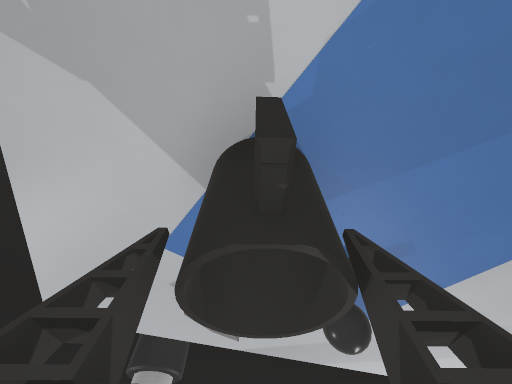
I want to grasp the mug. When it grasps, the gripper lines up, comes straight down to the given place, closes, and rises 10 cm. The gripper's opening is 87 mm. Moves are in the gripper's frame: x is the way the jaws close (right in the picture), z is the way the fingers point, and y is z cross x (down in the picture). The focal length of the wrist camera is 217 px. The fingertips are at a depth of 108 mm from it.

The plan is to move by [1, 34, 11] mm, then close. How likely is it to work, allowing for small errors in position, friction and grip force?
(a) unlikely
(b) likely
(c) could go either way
c
